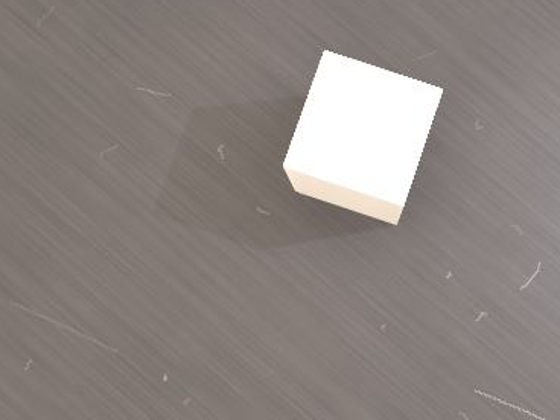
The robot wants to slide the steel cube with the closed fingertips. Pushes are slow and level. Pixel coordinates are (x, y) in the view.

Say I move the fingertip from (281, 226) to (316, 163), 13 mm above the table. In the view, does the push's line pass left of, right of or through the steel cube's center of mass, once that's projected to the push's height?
Left of it

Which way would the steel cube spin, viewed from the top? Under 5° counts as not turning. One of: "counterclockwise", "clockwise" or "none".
clockwise
